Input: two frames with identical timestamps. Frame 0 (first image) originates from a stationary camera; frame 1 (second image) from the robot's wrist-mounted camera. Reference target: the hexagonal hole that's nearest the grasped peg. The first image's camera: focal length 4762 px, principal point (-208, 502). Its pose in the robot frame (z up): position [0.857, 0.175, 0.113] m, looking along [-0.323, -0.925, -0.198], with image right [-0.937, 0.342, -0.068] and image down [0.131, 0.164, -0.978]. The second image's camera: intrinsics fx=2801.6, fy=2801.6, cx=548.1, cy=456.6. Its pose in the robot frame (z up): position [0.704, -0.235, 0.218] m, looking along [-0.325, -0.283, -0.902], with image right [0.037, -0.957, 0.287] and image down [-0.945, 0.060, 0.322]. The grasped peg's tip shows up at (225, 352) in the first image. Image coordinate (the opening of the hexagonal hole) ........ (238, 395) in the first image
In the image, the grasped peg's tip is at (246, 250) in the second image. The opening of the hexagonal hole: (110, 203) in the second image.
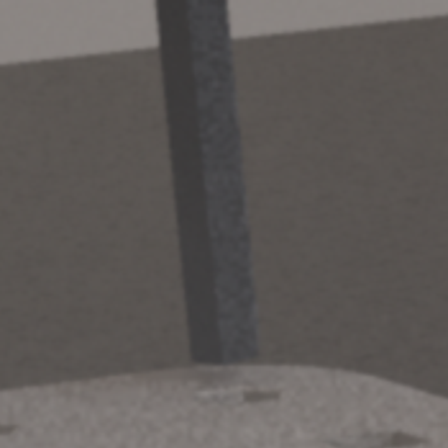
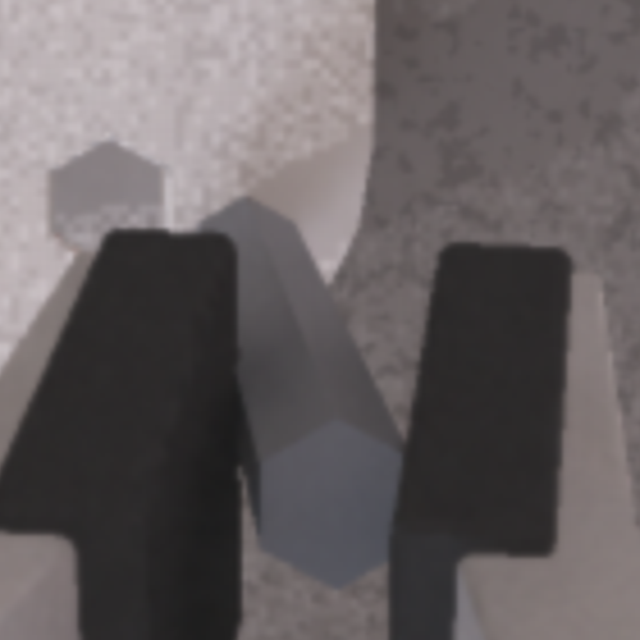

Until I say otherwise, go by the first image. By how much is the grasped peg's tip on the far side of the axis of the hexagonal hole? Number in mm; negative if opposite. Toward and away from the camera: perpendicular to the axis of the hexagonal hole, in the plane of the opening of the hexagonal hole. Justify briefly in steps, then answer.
The first image: tip at (225, 352), hexagonal hole at (238, 395)
The second image: tip at (246, 250), hexagonal hole at (110, 203)
Let g be the gap along the axis, d the offset away from the first image's camera, and s the offset to the right in the first image
s ≈ -1.1 mm
In the first image it looks 4.5 mm out along the axis: 0.98 g + 0.18 d = 4.5
In the second image it looks 7.7 mm out along the axis: 0.28 g + 0.78 d + 0.56 s = 7.7
Solving: g = 2.8 mm, d = 9.6 mm
Answer: 9.6
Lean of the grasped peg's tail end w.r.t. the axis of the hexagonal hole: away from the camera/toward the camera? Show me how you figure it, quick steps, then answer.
If it were straight, the grasped peg would be seen about 80° from end-on
It's seen about 70° from end-on
Its tail end leans 80 - 70 = 10° toward the camera, so its tip points away from the camera
Answer: Toward
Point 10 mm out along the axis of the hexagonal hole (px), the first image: (233, 298)
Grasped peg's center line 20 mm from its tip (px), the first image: (207, 169)
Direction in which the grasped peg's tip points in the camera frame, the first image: [0.13, 0.93, 0.36]
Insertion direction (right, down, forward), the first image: [0.07, 0.98, 0.20]
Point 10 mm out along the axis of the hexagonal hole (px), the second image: (131, 238)
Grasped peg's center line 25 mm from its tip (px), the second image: (267, 309)
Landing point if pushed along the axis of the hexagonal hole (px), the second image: (239, 240)
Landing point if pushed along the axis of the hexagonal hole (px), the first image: (227, 378)
